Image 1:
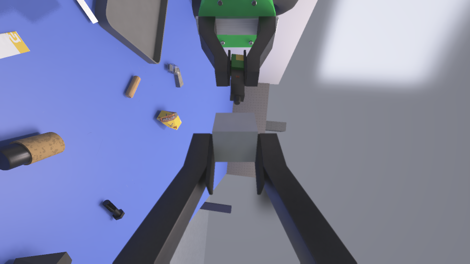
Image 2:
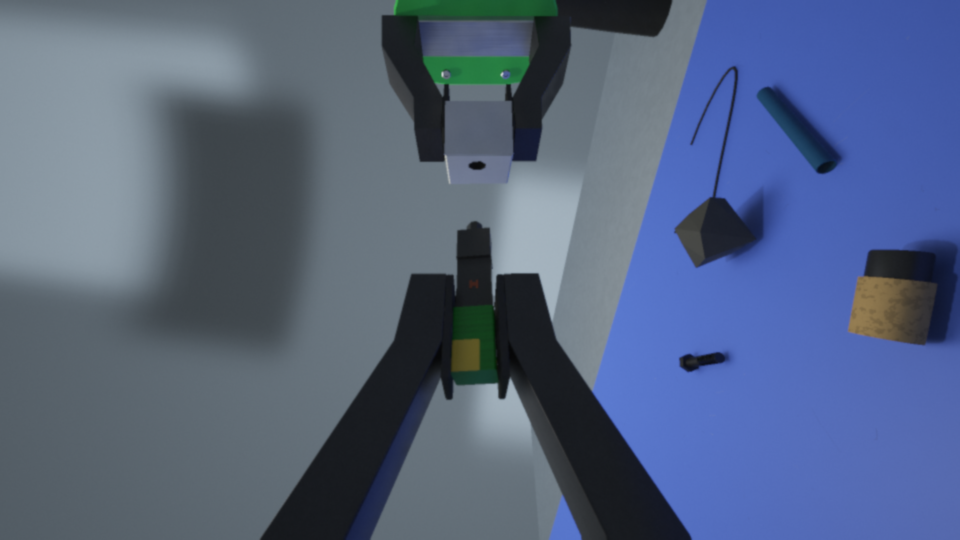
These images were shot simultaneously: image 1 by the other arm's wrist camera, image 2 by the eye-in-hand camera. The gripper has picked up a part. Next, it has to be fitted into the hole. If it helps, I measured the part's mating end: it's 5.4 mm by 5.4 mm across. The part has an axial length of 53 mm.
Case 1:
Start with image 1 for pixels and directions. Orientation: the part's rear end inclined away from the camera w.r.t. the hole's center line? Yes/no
no

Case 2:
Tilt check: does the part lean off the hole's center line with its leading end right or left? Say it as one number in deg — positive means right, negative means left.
-1

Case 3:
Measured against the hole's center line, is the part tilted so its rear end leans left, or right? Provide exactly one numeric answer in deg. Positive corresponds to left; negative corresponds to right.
-1

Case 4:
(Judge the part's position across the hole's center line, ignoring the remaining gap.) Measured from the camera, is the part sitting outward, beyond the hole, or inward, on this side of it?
Inward

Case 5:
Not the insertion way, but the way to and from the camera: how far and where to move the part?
2.4 mm farther from the camera

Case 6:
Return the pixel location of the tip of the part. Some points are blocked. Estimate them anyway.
[237, 103]

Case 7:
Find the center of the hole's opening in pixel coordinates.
[235, 121]

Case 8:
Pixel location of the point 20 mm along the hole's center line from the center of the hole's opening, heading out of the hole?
[235, 108]

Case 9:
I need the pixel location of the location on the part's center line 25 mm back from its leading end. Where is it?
[237, 80]

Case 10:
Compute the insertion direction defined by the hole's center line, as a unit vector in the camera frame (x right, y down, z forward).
[0.00, 0.56, -0.83]

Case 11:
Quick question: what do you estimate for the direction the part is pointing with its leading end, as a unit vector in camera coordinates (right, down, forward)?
[0.00, 0.85, -0.53]

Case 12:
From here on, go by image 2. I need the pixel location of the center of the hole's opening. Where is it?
[477, 165]

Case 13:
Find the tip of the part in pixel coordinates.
[474, 225]

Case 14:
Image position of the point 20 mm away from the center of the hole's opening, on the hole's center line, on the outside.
[477, 217]

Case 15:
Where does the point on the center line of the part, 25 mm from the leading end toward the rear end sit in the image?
[474, 285]

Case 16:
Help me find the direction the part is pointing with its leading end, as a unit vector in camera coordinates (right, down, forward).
[-0.01, -0.79, 0.61]

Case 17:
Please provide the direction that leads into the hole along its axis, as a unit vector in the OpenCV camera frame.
[-0.01, -0.97, 0.23]

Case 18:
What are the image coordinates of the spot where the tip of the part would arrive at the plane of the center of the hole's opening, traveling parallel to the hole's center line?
[474, 162]

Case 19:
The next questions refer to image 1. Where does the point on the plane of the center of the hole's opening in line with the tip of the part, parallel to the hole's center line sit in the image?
[237, 118]

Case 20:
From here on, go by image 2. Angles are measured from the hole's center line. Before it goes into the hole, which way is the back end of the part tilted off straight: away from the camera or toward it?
The back end is tilted 24° toward the camera.

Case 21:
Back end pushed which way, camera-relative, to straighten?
Away from the camera.
